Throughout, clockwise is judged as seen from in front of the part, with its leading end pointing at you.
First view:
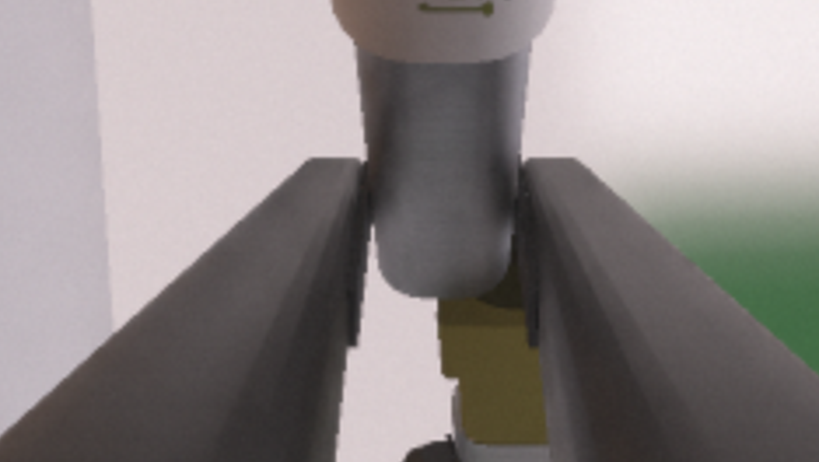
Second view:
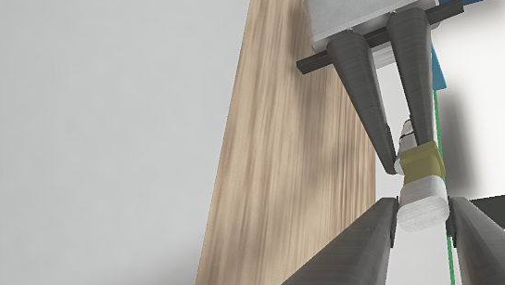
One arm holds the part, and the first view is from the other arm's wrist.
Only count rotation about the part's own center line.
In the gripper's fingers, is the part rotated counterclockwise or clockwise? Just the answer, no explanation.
clockwise
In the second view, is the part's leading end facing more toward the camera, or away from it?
away
